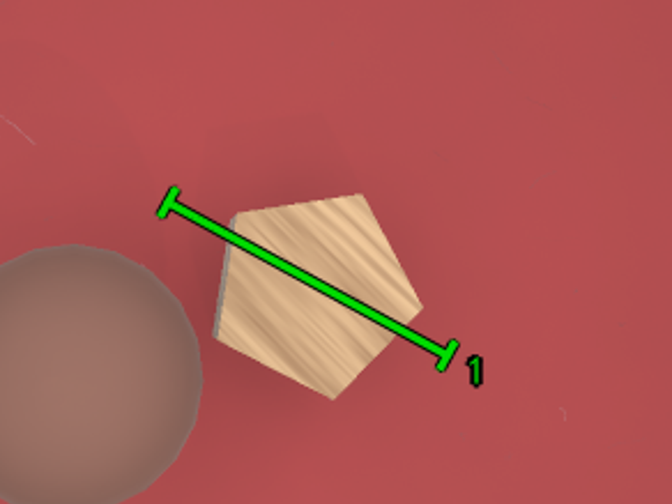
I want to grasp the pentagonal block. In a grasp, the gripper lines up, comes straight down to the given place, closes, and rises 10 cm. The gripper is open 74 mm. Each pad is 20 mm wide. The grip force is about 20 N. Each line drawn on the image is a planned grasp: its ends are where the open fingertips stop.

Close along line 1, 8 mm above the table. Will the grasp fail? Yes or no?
No
